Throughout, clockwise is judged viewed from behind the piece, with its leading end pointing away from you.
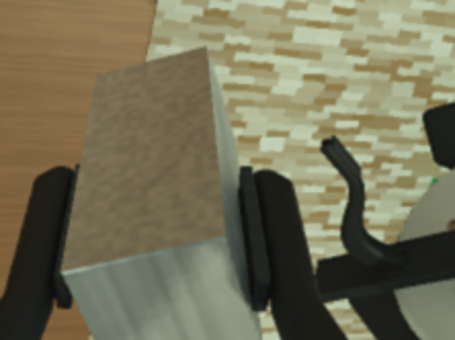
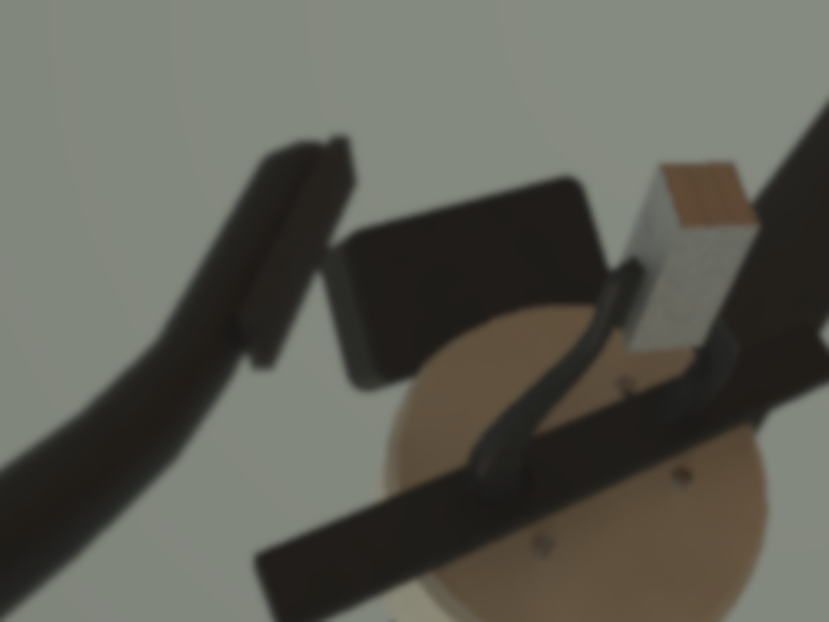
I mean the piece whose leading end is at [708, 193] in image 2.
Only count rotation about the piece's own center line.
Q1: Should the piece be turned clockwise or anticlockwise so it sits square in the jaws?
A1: clockwise
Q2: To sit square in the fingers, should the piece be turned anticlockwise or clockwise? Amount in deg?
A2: 17° clockwise
